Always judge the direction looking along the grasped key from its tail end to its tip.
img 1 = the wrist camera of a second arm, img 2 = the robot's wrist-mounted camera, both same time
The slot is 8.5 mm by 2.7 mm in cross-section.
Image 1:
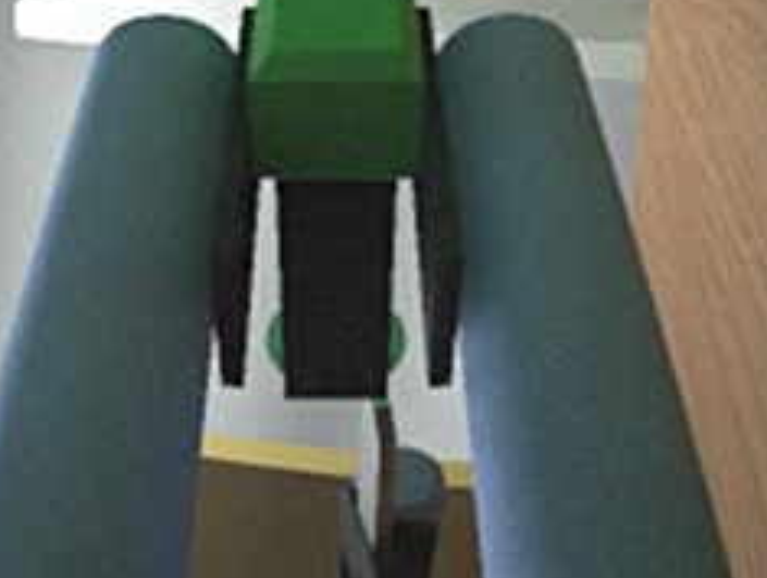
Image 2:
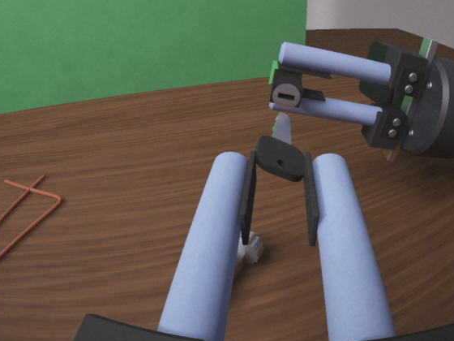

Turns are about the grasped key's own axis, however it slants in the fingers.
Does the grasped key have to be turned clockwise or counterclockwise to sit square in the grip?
counterclockwise
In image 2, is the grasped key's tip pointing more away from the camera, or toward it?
away
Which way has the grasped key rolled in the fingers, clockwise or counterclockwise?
clockwise
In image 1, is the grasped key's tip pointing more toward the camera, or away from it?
toward
